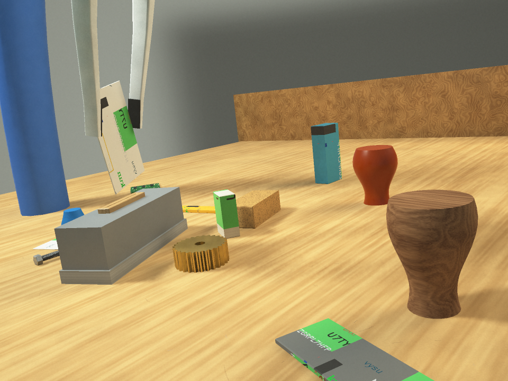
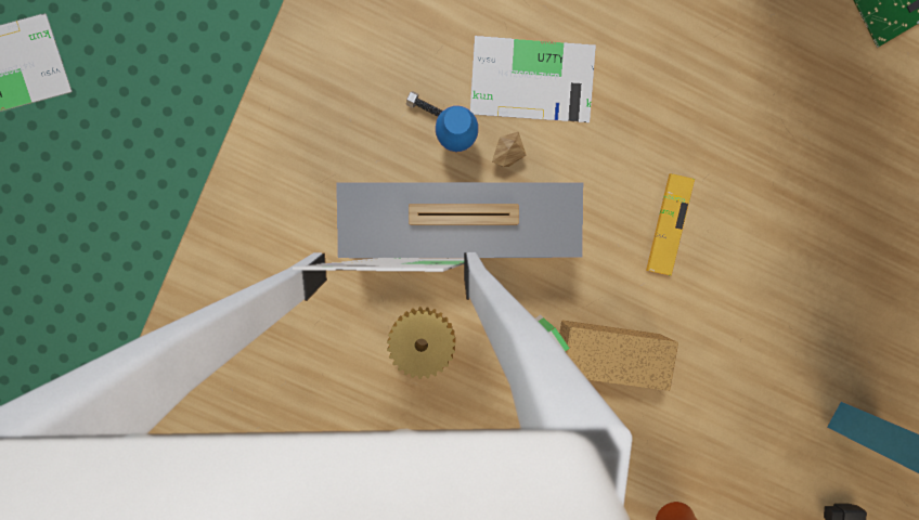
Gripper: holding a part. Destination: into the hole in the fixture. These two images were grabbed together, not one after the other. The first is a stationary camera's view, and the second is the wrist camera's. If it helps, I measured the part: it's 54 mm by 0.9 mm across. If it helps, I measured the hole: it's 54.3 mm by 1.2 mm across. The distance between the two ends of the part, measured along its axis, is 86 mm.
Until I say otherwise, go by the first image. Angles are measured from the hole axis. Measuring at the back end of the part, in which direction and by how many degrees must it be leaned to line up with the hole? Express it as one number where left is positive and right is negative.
-7°
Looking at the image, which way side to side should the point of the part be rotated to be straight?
Left
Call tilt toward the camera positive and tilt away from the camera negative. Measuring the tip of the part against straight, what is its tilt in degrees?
-9°
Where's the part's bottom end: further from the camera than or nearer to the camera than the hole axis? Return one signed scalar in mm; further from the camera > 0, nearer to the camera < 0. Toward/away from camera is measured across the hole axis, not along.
-31
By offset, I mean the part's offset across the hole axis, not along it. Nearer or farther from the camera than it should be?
nearer
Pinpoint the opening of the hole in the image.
(122, 199)
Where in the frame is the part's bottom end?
(130, 181)
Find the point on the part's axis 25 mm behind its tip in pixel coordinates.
(123, 155)
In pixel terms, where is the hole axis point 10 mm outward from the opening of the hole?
(120, 189)
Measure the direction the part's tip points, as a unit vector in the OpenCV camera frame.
[0.17, 0.91, 0.38]
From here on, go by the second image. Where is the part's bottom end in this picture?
(427, 258)
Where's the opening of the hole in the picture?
(463, 214)
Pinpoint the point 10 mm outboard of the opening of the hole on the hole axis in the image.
(464, 213)
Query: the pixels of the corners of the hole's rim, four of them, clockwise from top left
(419, 213), (507, 213), (507, 215), (419, 215)
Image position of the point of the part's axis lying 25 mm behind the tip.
(414, 261)
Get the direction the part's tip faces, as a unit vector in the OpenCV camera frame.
[0.17, -0.04, 0.98]
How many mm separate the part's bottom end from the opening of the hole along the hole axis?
21 mm
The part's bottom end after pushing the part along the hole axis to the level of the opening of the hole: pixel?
(429, 257)
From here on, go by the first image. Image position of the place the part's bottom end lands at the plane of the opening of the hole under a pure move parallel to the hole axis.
(134, 204)
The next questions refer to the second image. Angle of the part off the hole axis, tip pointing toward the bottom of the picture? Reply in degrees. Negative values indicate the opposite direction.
1
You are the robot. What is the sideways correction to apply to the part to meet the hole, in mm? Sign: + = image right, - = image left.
+21 mm
